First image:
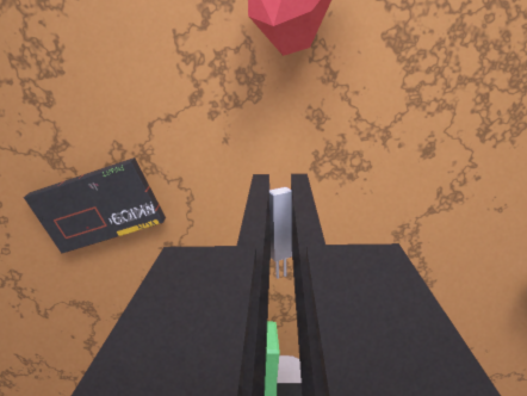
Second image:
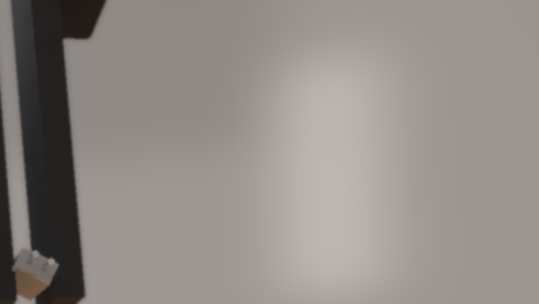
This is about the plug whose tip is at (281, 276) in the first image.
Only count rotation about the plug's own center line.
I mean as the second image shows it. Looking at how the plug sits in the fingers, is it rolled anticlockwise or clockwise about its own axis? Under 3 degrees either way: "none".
Clockwise

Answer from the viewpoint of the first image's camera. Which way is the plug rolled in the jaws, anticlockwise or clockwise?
Anticlockwise
